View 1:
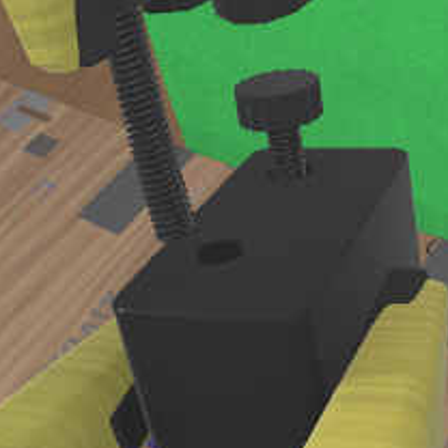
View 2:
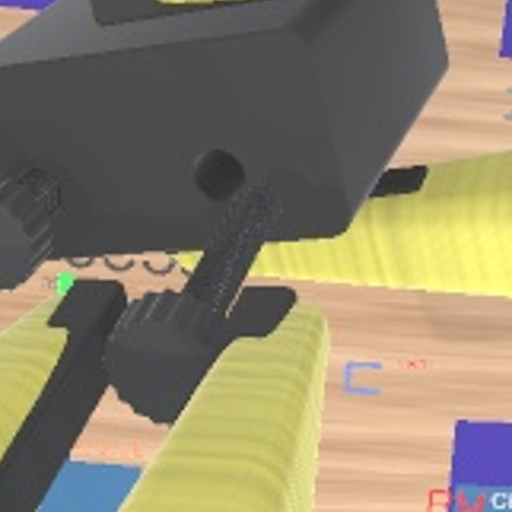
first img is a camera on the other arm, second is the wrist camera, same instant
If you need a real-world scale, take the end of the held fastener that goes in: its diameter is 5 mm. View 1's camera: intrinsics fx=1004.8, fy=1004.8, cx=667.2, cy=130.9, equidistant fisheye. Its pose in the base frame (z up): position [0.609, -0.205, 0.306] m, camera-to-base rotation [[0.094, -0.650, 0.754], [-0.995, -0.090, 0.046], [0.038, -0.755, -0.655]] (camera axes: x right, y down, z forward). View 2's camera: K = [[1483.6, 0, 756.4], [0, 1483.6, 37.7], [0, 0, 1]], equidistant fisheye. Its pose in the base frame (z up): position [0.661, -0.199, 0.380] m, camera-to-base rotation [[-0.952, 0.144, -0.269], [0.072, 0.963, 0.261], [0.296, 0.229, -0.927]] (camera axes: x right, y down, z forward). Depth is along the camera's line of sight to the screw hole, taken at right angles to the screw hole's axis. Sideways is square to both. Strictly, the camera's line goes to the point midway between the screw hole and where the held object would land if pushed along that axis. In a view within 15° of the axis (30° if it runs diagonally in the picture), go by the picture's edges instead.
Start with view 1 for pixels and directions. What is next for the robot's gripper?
Swing the held fastener's back end 4° right, pivoting on its tip. Shift the held fastener 4 mm right and 5 mm to the far side. Then guide it straight in.
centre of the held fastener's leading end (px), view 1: (177, 233)
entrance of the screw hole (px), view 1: (219, 251)
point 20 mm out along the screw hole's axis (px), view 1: (190, 91)
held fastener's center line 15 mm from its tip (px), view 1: (142, 108)
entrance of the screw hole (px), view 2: (219, 176)
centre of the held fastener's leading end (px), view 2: (260, 202)
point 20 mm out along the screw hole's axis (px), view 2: (149, 259)
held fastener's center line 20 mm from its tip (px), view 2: (202, 304)
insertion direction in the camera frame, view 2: [0.04, -0.33, 0.94]
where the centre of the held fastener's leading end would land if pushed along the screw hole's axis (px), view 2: (277, 179)
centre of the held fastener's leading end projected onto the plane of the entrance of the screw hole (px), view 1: (187, 279)
